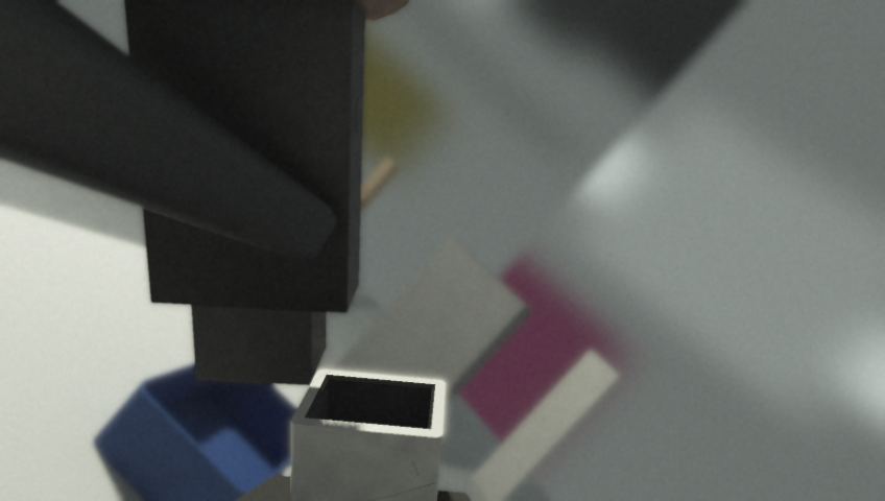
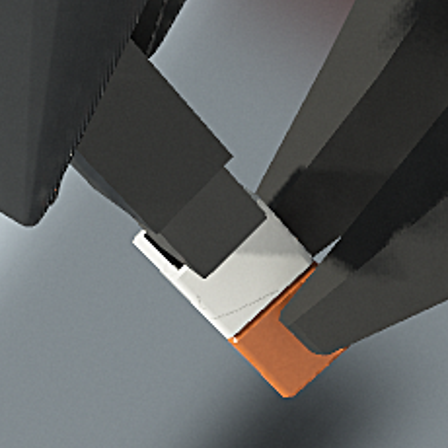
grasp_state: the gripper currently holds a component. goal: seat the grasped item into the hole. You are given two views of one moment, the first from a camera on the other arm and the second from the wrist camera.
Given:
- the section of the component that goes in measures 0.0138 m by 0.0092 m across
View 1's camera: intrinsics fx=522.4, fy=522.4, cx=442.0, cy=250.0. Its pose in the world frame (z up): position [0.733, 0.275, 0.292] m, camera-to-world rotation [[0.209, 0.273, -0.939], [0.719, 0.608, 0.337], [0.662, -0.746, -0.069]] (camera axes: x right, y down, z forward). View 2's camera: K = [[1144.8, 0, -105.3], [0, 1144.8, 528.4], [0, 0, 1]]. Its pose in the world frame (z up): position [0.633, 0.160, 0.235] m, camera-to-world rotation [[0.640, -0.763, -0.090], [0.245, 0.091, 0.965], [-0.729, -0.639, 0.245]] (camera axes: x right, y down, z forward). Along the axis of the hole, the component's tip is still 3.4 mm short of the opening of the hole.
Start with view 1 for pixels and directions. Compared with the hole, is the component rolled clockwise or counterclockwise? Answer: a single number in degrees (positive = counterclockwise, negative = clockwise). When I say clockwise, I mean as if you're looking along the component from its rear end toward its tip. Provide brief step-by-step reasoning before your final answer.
Across its tip, its midline runs from (213, 363) to (316, 368)
Matched to the hole, that would run from (215, 362) to (316, 369)
So it's rolled about 3° counterclockwise
Answer: 3
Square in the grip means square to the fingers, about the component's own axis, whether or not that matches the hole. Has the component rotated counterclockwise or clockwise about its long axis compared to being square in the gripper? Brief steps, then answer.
Across its tip, its midline runs from (213, 363) to (316, 368)
Square in the fingers, that would run from (210, 374) to (316, 357)
So it's rolled about 26° clockwise
Answer: clockwise
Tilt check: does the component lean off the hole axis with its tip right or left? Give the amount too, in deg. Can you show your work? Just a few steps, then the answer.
Tip at (265, 366)
30 mm back along its center line: (259, 126)
If it were straight, that would be at (263, 126)
The difference has a component of 4.8 px left
At about 9.31 px/mm, that's 4.8 / 9.31 = 0.5 mm
Its rear end leans asin(0.5 / 30) = 1° that way, so its tip points right
Answer: 1° right
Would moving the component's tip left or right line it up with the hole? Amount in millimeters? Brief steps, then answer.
Tip at (265, 366), hole at (374, 399)
Gap along the axis ≈ 3.4 mm
Pushed straight in, it lands at (265, 389)
Its miss has a component of 109.5 px left
Scale that way ≈ 7.91 px/mm
Offset = 109.5 / 7.91 = 13.8 mm
Answer: 13.8 mm right
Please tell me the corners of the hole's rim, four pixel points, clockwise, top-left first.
(328, 376), (432, 385), (427, 426), (309, 416)
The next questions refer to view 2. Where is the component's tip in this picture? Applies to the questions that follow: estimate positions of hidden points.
(212, 234)
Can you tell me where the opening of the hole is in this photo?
(192, 220)
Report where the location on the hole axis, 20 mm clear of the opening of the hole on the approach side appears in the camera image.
(86, 107)
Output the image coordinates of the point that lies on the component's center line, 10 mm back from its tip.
(157, 173)
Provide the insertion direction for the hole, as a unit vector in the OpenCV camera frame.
[0.73, 0.56, 0.40]
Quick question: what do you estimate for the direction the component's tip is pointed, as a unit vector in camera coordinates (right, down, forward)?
[0.72, 0.55, 0.41]
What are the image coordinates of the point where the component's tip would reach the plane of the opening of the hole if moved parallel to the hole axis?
(231, 254)
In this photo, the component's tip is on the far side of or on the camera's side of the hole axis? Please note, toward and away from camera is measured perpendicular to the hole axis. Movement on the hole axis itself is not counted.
camera's side
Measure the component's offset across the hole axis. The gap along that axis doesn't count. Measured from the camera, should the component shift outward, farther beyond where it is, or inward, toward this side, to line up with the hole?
Outward
